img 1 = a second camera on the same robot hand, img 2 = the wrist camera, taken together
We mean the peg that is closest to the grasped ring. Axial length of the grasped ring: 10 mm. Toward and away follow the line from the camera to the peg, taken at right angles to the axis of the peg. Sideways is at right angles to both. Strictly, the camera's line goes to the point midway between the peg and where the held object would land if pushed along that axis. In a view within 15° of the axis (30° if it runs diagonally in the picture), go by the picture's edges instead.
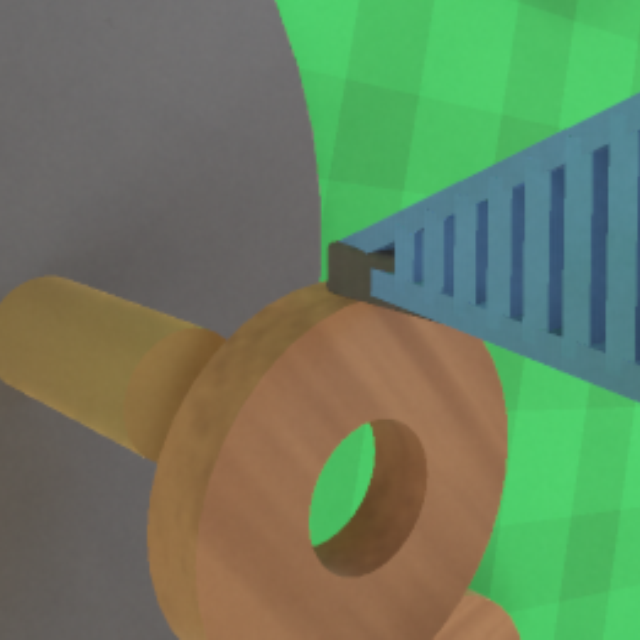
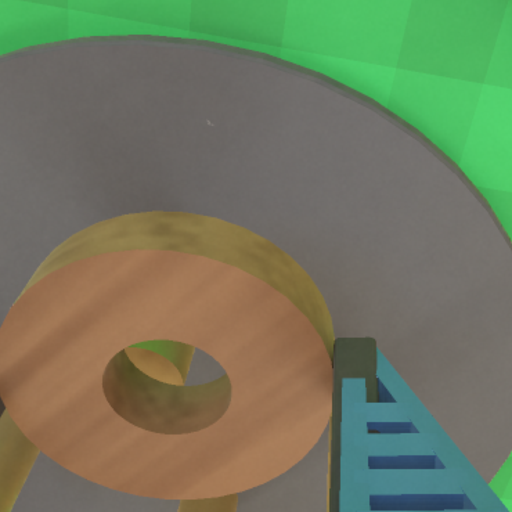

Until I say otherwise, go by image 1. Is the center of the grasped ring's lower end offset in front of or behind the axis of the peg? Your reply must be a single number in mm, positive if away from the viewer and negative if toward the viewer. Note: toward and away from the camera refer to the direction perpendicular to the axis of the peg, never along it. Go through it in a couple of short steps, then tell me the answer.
Image 1: leading end at (318, 472), peg at (185, 395)
Image 2: leading end at (181, 342), peg at (137, 381)
Let g be the gap along the axis, d the offset away from image 1's camera, and s the offset downward in image 1
s ≈ 1.7 mm
In image 1 it looks 18.4 mm out along the axis: 0.58 g + 0.81 d - 0.01 s = 18.4
In image 2 it looks -7.2 mm out along the axis: 0.74 g - 0.67 d + 0.09 s = -7.2
Solving: g = 6.5 mm, d = 18.1 mm
=> +18.1

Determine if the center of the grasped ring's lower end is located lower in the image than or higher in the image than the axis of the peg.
Lower

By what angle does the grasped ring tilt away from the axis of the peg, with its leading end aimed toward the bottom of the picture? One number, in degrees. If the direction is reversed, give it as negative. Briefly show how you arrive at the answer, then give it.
Leading end at (318, 472)
10 mm back along its center line: (373, 498)
If it were straight, that would be at (372, 496)
The difference has a component of 1.1 px toward the bottom of the picture
At about 9.33 px/mm, that's 1.1 / 9.33 = 0.1 mm
Its tail end leans asin(0.1 / 10) = 1° that way, so its leading end points toward the top of the picture
=> -1

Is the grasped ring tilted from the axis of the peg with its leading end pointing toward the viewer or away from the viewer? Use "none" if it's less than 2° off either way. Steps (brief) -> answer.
Leading end at (318, 472)
10 mm back along its center line: (373, 498)
If it were straight, that would be at (372, 496)
The difference has a component of 1.4 px away from the viewer
At about 6.14 px/mm, that's 1.4 / 6.14 = 0.2 mm
Its tail end leans asin(0.2 / 10) = 1° that way, so its leading end points toward the viewer
=> none

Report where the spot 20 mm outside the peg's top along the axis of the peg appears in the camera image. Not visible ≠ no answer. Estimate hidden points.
(288, 441)

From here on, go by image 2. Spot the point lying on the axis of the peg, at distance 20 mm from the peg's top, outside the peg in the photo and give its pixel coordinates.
(98, 484)

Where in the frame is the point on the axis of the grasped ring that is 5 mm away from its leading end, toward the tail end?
(174, 365)

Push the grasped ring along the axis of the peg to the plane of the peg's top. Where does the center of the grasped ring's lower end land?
(190, 314)

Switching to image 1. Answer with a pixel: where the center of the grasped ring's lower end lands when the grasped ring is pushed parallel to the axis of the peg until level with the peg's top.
(286, 457)

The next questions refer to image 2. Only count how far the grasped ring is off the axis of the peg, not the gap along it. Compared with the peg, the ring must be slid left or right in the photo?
Left

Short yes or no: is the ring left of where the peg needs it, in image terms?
No
